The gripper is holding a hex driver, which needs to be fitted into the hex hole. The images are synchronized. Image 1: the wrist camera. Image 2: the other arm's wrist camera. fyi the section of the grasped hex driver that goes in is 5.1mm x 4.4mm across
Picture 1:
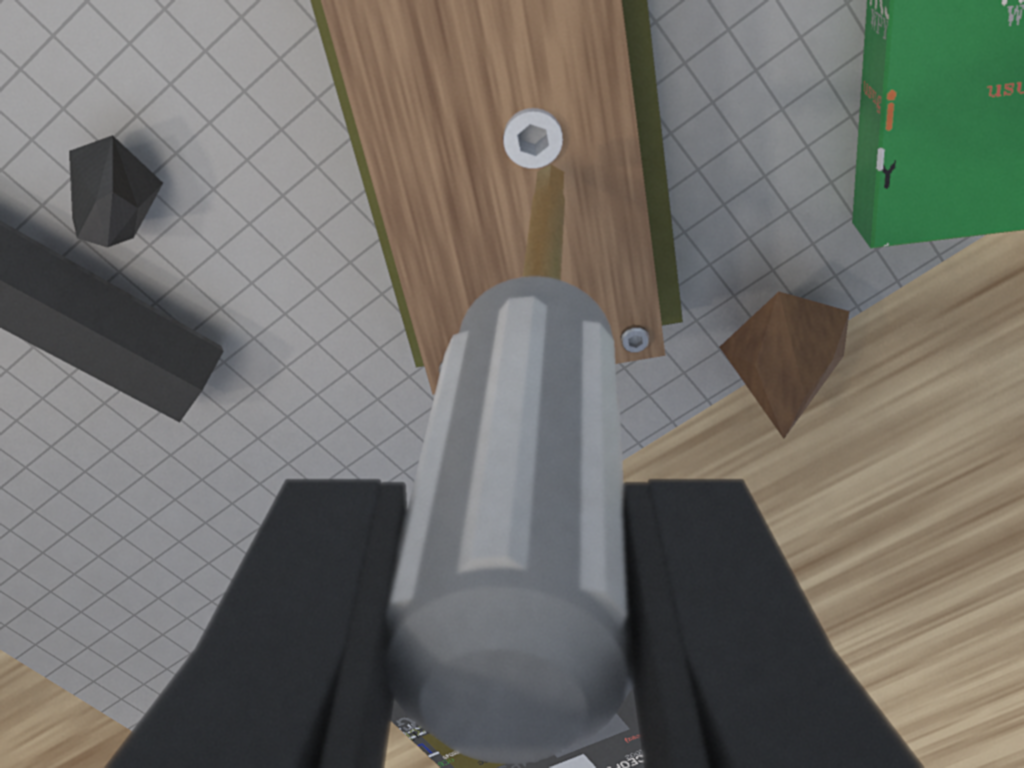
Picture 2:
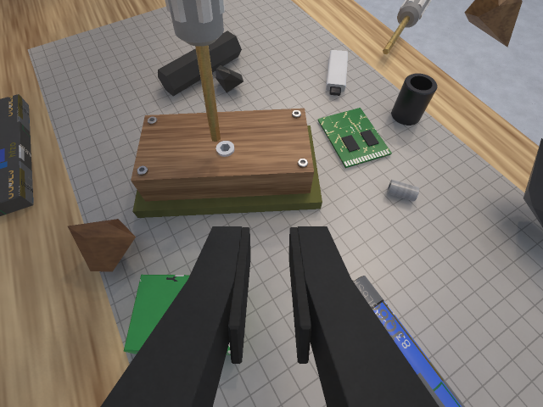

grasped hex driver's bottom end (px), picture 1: (550,178)
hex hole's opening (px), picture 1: (533,140)
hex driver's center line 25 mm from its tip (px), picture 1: (545,239)
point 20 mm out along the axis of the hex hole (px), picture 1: (537,186)
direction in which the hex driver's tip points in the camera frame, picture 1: [0.06, -0.52, 0.85]
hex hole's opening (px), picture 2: (225,147)
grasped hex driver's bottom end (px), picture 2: (215,138)
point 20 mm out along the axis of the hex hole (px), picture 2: (219,121)
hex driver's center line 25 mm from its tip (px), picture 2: (209,98)
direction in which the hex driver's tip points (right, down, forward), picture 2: [-0.03, 0.58, 0.81]
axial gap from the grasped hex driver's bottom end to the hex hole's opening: 9.5 mm
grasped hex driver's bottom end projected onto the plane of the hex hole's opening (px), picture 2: (218,150)
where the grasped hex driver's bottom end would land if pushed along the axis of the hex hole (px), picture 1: (547,157)
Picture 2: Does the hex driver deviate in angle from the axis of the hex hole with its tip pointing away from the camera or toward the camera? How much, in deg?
toward, 4 degrees
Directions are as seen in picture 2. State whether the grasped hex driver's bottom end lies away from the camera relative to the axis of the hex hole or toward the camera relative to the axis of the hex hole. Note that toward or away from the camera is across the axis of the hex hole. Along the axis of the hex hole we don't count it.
toward
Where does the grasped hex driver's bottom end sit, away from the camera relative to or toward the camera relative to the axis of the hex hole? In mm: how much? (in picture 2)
toward, 1.3 mm
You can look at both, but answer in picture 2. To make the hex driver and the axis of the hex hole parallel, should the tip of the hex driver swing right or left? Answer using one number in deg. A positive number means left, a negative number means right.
-3
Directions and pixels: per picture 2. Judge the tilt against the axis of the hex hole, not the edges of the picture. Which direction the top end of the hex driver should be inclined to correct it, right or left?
It should be inclined to the left.
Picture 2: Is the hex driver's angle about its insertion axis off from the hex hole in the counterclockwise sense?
No.
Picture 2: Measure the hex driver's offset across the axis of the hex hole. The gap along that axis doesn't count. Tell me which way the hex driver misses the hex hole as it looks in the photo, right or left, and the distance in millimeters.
Left, 3.8 millimeters
